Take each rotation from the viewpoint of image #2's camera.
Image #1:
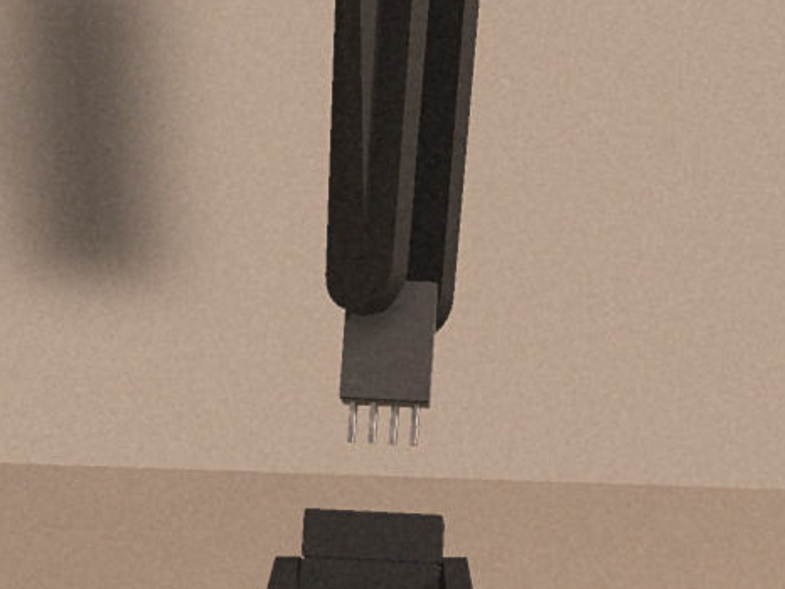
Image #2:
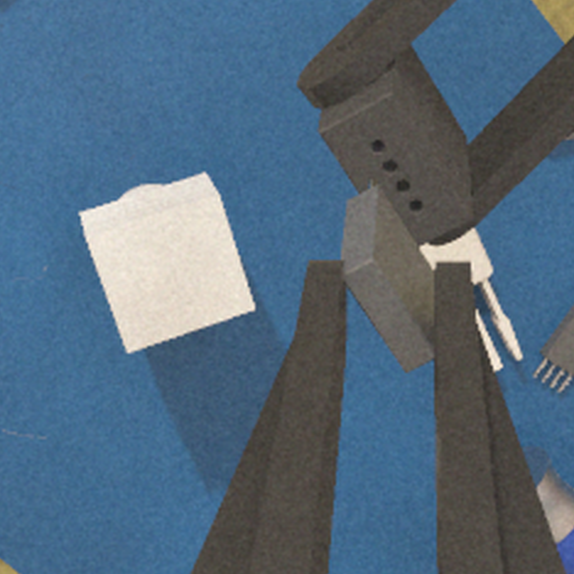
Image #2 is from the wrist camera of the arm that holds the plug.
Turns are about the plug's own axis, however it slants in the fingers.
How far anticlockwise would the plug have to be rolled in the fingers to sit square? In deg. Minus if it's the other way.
-30
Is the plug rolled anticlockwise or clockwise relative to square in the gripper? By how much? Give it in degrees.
30° anticlockwise
